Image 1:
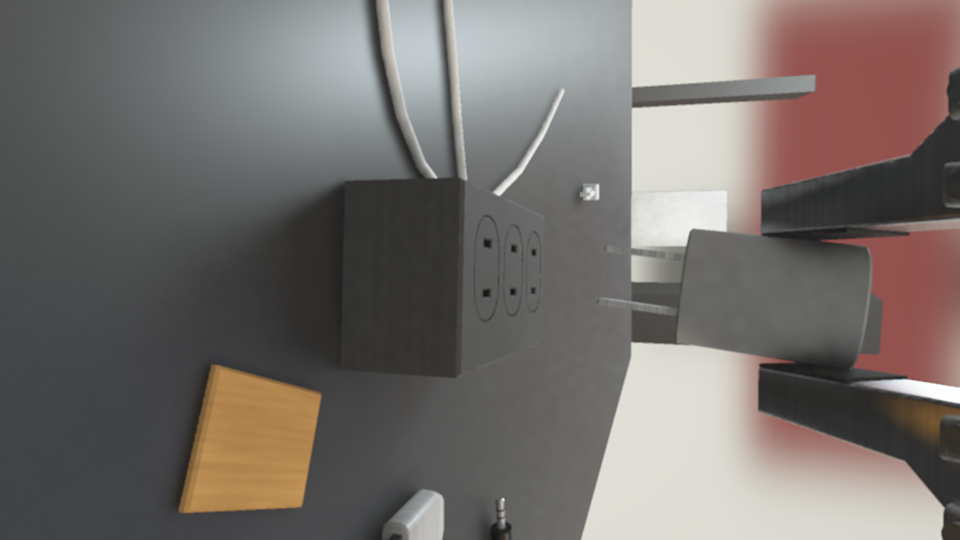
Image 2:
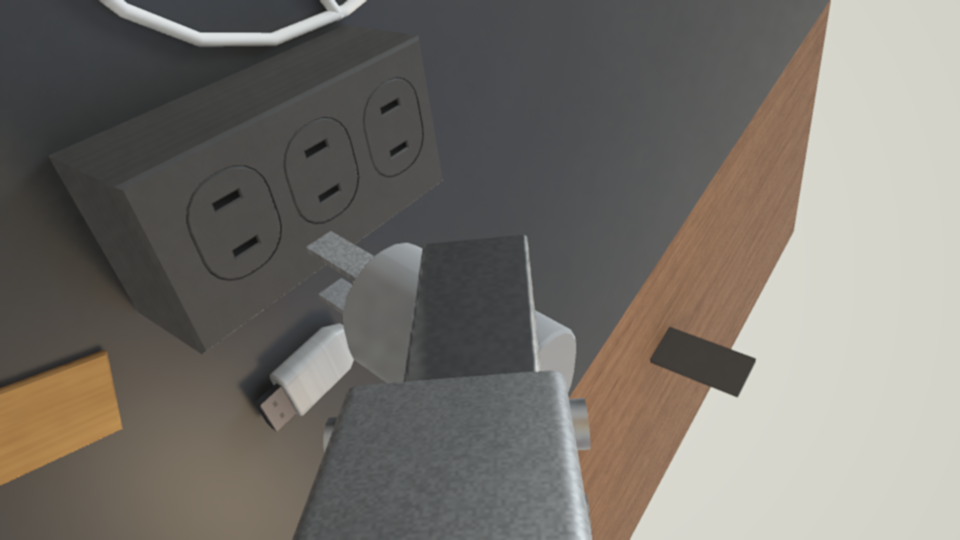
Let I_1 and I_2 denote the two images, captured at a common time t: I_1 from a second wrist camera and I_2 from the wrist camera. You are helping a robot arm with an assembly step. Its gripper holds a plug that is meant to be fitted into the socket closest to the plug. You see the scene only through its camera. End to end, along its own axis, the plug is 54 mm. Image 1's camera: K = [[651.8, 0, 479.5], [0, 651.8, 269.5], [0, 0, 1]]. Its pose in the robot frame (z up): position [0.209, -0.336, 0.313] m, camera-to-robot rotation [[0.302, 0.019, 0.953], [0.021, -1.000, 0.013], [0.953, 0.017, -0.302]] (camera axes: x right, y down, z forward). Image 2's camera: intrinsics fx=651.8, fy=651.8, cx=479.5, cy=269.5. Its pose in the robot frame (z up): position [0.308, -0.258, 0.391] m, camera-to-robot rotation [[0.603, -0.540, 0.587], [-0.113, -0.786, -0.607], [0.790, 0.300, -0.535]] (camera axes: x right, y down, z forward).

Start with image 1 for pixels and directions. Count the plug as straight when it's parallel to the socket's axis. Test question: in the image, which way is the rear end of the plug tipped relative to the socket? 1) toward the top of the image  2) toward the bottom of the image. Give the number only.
2
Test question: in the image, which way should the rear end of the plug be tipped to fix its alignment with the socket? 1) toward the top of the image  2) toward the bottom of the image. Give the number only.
1
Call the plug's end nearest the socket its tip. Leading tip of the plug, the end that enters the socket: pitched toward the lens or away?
Away
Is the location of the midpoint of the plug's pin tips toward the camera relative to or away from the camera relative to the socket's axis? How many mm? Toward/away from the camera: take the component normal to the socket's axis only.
away, 0.3 mm
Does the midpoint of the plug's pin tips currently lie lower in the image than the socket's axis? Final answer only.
yes
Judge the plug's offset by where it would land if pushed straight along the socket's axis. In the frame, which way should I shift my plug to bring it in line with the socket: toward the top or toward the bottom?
top
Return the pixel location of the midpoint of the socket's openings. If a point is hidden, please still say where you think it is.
(487, 268)
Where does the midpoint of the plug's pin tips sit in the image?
(603, 274)
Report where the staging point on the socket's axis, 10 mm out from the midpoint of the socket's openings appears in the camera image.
(525, 269)
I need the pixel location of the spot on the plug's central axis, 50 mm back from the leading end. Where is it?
(835, 305)
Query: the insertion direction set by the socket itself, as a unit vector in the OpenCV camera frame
[-0.95, -0.02, 0.30]
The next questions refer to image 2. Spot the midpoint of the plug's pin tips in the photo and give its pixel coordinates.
(324, 265)
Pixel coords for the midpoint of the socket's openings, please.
(237, 224)
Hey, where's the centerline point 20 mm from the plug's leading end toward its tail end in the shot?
(392, 308)
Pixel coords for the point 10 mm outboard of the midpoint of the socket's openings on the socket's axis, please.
(264, 236)
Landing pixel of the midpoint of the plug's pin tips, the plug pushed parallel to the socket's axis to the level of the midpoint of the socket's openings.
(239, 227)
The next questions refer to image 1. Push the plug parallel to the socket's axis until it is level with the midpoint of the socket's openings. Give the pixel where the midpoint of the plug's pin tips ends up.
(487, 272)
